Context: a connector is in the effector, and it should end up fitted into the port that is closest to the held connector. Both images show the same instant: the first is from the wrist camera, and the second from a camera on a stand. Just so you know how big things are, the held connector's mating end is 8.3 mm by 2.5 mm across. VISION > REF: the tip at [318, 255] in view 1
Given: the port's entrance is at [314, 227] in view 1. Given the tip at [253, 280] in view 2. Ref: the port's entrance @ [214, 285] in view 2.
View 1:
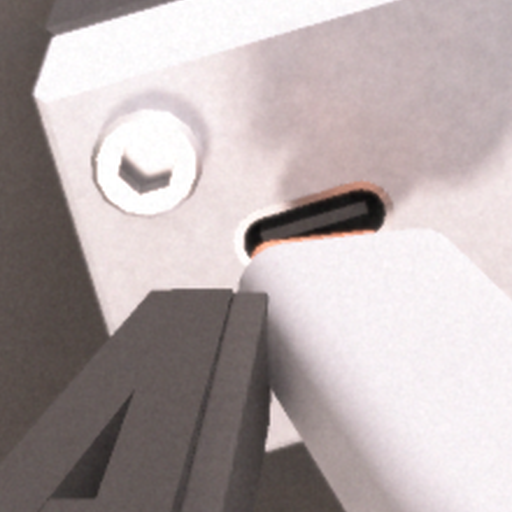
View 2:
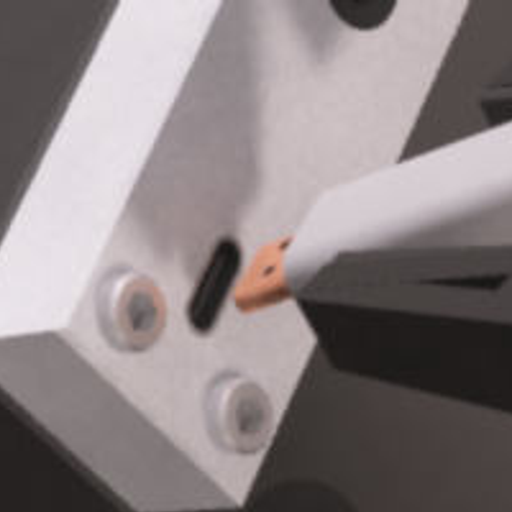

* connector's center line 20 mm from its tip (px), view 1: [415, 375]
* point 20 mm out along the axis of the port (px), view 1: [326, 368]
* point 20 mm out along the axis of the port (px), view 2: [394, 260]
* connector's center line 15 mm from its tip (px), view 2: [400, 228]
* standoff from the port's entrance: 0.43 cm
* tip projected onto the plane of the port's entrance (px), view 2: [215, 285]
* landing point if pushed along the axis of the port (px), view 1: [315, 228]

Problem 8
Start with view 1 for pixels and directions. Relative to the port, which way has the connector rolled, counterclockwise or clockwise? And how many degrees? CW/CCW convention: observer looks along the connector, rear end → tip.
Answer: clockwise, 15°

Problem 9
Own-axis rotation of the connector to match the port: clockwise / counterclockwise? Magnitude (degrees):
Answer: counterclockwise, 15°

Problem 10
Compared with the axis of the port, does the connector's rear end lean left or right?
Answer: right

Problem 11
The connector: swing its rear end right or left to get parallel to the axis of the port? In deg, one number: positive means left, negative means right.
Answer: 12

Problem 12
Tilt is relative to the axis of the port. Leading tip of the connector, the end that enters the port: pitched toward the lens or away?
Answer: Away

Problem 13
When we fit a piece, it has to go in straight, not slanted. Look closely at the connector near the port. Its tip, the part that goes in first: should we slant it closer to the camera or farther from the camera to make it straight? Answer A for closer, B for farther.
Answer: A
